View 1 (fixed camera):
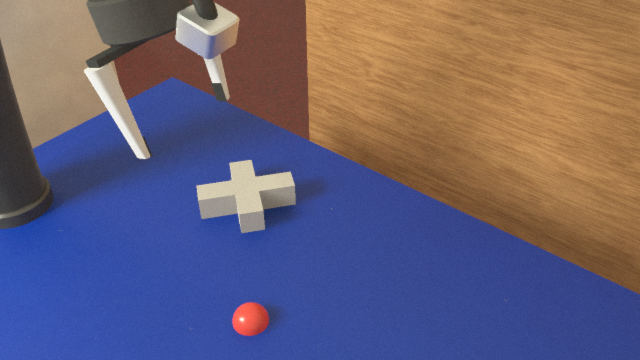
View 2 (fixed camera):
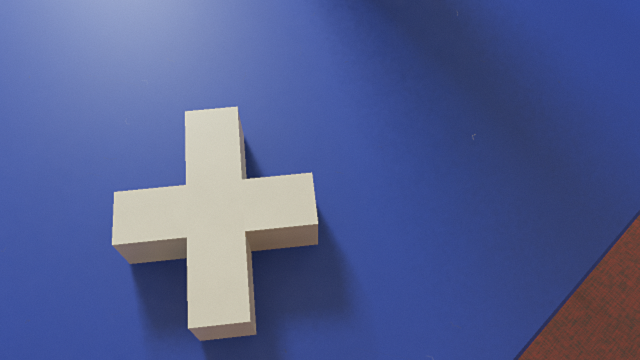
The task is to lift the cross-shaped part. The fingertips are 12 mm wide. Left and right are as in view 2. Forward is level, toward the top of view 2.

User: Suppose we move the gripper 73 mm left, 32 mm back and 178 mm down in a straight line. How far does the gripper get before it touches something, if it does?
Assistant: All the way
